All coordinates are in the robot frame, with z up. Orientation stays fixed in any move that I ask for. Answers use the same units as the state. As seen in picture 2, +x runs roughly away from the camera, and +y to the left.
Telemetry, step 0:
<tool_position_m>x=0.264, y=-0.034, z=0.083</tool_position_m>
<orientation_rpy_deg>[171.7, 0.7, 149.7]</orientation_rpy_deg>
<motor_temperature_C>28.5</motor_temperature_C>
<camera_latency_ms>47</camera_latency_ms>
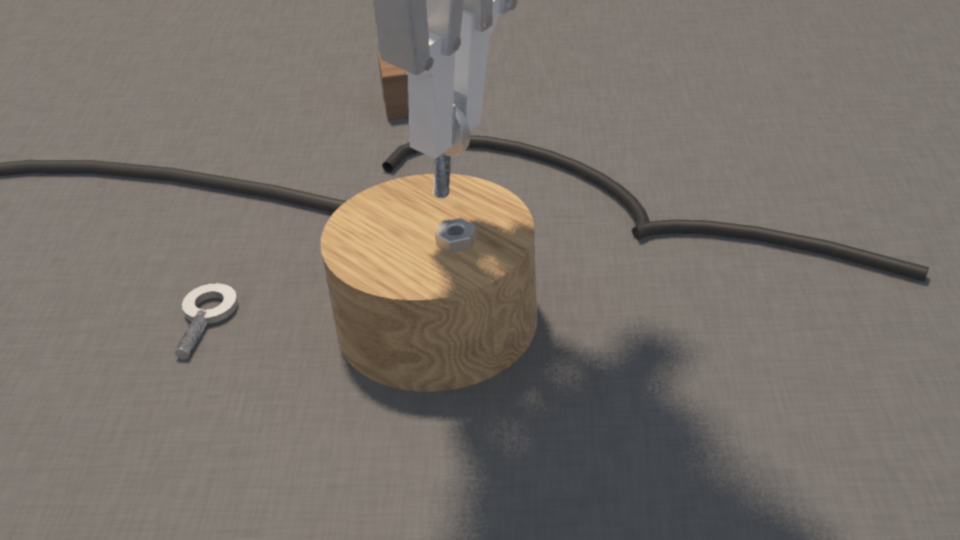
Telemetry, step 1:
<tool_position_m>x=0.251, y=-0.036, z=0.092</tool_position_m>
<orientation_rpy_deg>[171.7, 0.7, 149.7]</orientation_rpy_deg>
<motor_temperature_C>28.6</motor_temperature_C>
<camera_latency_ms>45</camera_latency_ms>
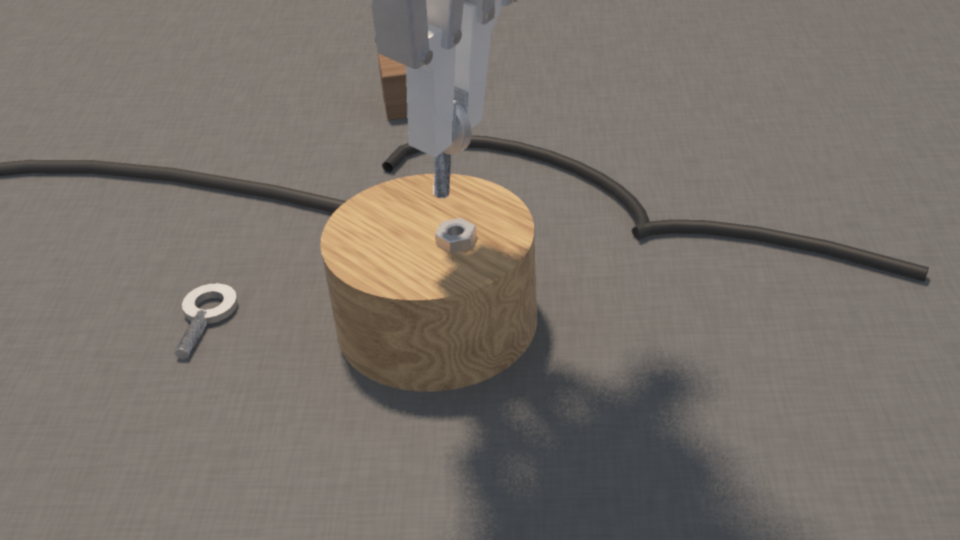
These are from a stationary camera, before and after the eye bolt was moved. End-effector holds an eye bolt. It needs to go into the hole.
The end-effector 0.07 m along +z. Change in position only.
x=0.000, y=0.000, z=0.070
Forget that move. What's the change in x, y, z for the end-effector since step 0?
x=-0.013, y=-0.002, z=0.009
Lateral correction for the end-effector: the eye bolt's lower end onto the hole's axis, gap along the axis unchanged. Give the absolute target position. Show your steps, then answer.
Now at x=0.251, y=-0.036, z=0.092
Move by x=-0.001, y=-0.004, z=0.000
x: 0.251 - 0.001 = 0.250
y: -0.036 - 0.004 = -0.040
z: 0.092 + 0.000 = 0.092
Final answer: x=0.250, y=-0.040, z=0.092
